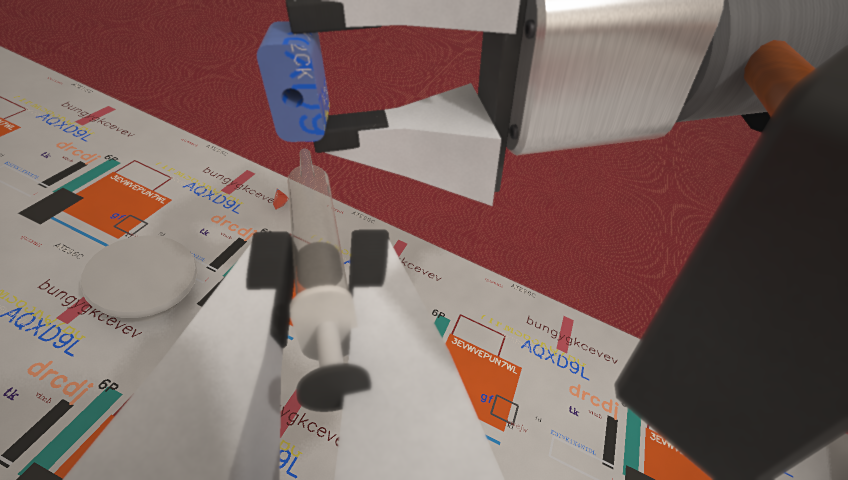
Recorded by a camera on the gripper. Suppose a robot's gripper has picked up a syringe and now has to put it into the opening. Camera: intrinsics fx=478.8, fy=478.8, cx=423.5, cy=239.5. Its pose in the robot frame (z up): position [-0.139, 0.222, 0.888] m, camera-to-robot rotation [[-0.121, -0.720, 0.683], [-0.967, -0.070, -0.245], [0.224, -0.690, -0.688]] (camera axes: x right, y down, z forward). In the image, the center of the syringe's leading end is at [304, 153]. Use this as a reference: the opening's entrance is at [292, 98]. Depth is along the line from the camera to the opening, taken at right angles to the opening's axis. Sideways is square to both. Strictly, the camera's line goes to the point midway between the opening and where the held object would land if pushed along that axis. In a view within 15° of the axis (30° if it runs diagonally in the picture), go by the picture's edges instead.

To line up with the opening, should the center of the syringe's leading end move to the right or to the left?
left
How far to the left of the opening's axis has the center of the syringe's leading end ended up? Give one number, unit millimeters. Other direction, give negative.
-7.8
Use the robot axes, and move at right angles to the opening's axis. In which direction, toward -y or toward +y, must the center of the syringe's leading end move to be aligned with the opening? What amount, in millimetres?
5.4 mm +y
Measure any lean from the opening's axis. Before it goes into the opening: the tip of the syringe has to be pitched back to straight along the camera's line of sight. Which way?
Toward the lens
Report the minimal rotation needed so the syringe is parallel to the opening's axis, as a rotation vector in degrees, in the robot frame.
[0, -5, -12]
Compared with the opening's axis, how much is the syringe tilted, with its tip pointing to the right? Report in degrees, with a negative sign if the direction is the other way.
-10
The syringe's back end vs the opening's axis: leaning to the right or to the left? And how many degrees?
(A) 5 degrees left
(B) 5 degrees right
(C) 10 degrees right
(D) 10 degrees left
C
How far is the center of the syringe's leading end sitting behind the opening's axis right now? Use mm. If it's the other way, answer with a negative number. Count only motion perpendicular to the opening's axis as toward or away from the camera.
12.3
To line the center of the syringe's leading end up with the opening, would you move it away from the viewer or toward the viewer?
toward
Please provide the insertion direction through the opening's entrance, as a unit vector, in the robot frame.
[1.00, -0.09, 0.01]
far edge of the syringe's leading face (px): [303, 157]
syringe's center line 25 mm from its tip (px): [311, 201]
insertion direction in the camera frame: [-0.03, -0.72, 0.70]
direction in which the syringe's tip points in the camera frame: [-0.24, -0.66, 0.71]
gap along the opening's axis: 7.9 mm
